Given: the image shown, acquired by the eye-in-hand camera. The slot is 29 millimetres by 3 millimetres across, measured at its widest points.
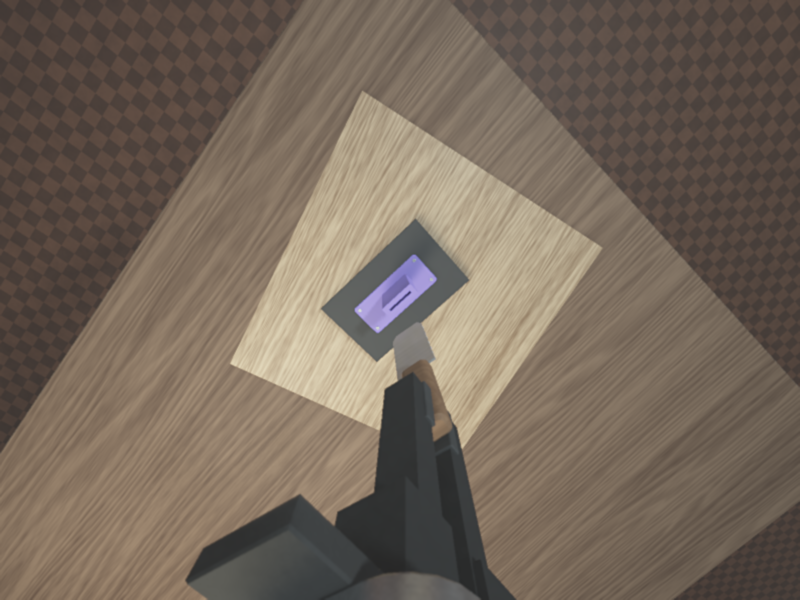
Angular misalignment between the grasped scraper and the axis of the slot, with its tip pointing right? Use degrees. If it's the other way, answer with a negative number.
0

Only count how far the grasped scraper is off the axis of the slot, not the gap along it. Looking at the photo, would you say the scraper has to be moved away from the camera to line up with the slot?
No

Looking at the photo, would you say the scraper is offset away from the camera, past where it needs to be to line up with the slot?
Yes

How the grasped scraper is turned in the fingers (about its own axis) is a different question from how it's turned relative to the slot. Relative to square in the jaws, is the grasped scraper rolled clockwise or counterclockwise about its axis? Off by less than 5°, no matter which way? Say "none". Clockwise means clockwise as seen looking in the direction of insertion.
none

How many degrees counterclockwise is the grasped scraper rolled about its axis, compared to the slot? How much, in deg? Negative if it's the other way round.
-7
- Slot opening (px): (400, 301)
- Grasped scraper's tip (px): (406, 329)
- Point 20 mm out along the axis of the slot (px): (401, 306)
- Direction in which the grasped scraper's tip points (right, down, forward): [-0.07, -0.26, 0.96]
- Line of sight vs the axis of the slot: 15°
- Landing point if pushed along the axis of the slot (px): (401, 307)
